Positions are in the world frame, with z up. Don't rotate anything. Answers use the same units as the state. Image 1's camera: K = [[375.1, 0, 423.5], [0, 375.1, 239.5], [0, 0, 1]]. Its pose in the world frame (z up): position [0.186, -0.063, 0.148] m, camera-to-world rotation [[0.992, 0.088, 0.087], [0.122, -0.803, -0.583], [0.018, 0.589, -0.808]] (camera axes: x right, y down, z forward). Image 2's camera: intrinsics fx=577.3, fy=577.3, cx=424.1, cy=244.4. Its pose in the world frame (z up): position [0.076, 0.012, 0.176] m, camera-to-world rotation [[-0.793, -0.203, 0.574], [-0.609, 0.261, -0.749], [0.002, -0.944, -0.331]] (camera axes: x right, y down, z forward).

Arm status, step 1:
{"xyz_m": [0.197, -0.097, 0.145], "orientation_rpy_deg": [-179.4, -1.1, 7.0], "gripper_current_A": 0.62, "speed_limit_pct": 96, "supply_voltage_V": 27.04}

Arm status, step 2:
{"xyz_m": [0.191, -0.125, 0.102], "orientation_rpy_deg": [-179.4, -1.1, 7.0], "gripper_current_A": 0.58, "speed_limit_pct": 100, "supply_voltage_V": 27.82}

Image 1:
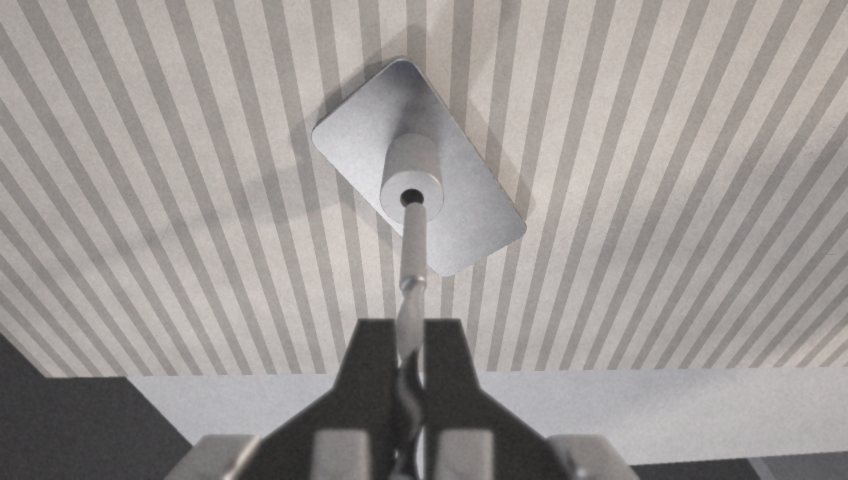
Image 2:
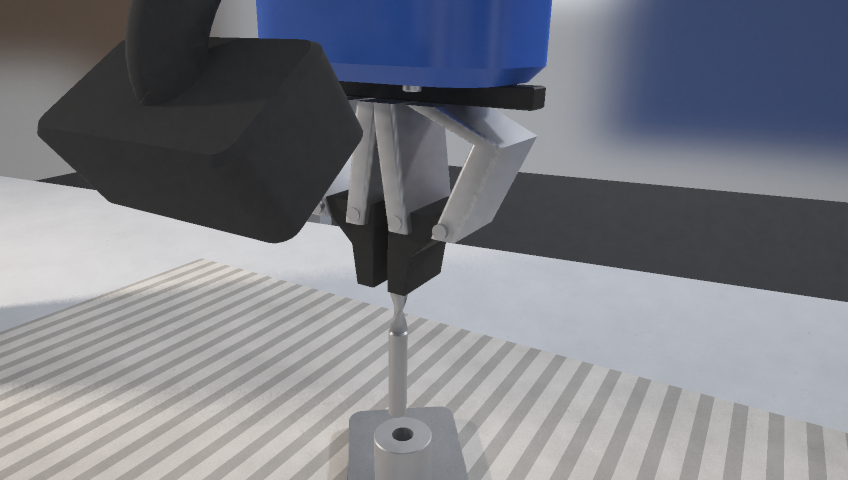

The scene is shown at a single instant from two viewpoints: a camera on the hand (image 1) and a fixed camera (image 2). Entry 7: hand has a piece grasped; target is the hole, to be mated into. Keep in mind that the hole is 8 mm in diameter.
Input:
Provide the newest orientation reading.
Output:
[-179.4, -1.1, 7.0]
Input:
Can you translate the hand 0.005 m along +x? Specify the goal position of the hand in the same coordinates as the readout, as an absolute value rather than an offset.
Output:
[0.196, -0.125, 0.102]
